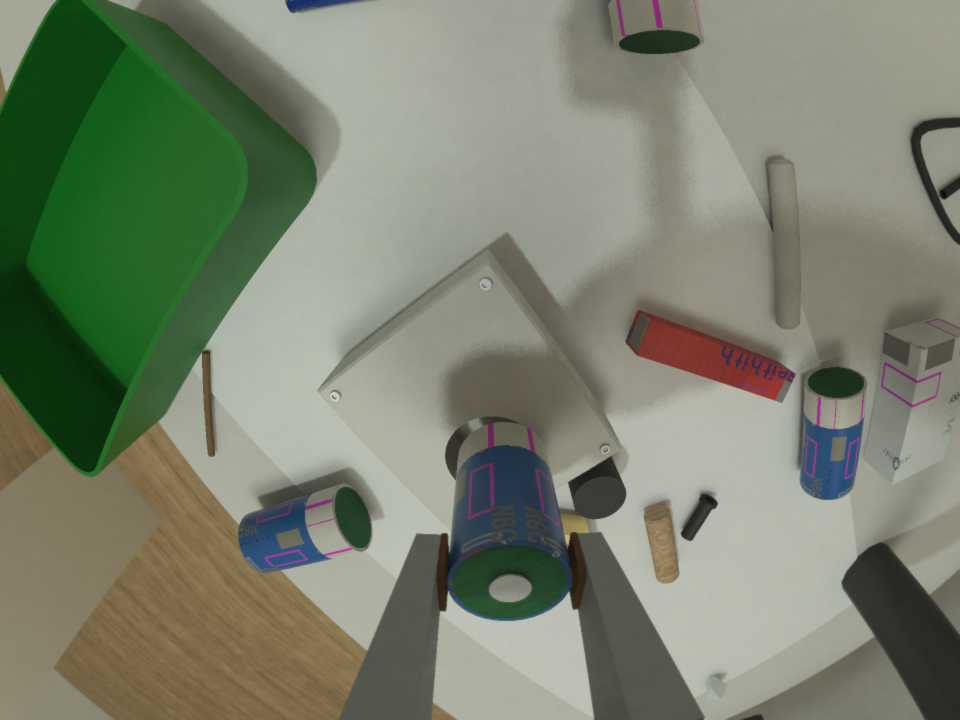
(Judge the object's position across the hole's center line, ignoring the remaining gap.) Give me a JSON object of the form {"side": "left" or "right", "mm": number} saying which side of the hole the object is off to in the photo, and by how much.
{"side": "right", "mm": 4.0}
